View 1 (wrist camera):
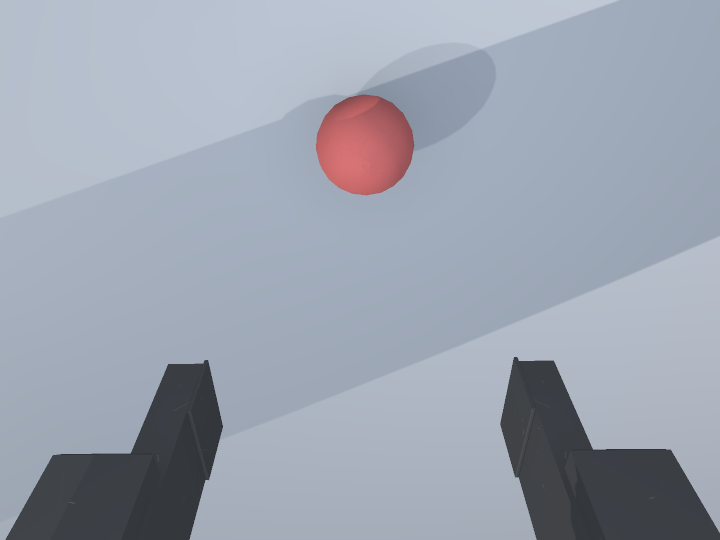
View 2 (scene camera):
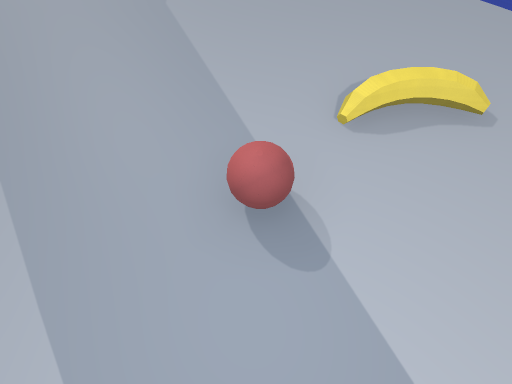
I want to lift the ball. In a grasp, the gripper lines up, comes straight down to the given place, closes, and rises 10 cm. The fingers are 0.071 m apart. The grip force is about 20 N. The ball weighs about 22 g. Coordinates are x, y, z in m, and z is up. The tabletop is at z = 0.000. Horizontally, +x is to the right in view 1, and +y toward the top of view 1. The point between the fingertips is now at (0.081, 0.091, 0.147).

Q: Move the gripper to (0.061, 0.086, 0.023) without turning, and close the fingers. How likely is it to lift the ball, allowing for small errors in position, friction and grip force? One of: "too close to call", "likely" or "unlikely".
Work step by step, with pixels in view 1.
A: Open fingertips: (236, 193) and (396, 192)
Their height above the table: 0.023 m
Way in: a finger hits the ball at (399, 176).
Answer: unlikely

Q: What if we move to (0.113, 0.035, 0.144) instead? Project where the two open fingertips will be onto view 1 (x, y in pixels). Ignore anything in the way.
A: (351, 512) and (581, 510)

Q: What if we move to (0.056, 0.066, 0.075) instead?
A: (204, 299) and (388, 297)

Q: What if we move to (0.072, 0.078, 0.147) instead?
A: (191, 430) and (466, 427)

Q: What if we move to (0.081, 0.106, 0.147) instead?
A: (206, 349) and (516, 346)
